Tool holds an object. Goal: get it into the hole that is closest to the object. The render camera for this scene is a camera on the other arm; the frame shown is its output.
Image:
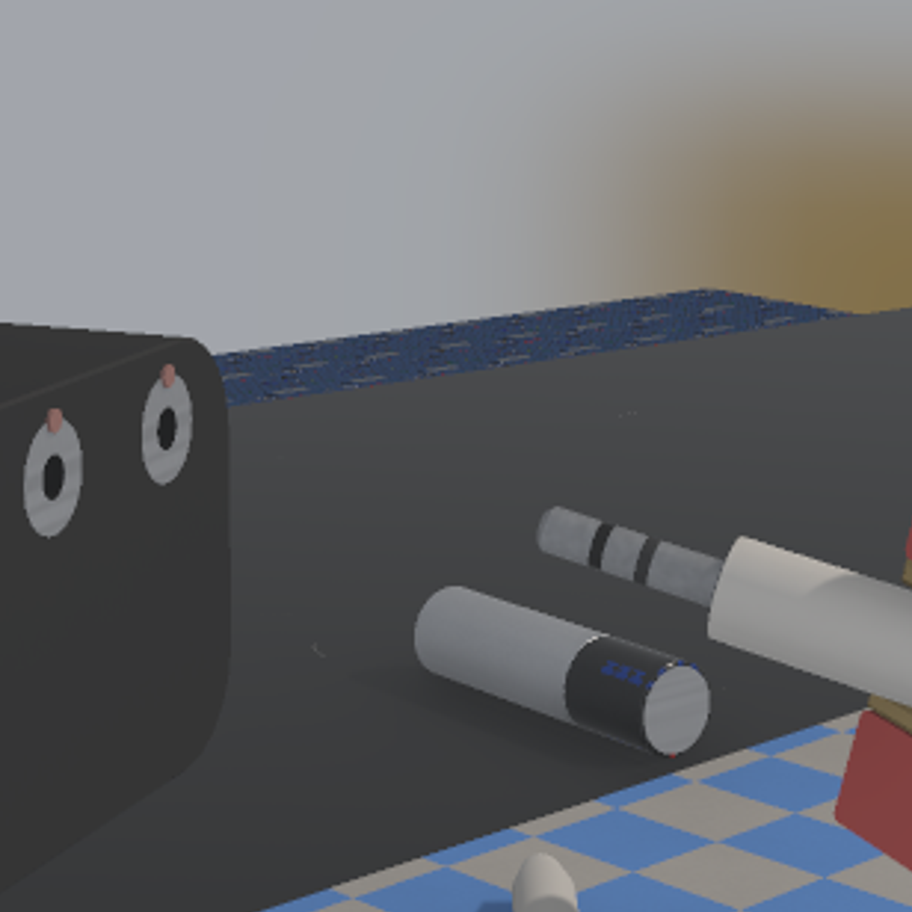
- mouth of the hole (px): (53, 477)
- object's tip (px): (543, 526)
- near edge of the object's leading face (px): (538, 526)
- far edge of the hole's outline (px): (64, 478)
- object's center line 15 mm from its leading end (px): (740, 591)
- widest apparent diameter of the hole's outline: 47 px
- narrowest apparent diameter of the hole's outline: 22 px
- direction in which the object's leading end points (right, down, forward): [-0.85, -0.26, 0.45]
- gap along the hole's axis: 41 mm
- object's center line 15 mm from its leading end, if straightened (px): (745, 548)
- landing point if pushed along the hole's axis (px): (60, 473)
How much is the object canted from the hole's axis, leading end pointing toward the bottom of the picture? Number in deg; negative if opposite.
-12
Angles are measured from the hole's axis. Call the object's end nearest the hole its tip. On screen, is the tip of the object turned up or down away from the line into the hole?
up
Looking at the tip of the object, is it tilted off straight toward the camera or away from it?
Toward
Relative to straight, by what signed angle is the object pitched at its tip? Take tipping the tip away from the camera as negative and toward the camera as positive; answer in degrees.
+4°
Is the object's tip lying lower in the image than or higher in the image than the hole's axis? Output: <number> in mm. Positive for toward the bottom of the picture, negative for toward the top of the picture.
0
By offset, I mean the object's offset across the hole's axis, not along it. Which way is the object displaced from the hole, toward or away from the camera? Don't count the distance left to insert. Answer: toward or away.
away
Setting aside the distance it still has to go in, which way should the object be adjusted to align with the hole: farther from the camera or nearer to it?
Nearer
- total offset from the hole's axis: 1 mm
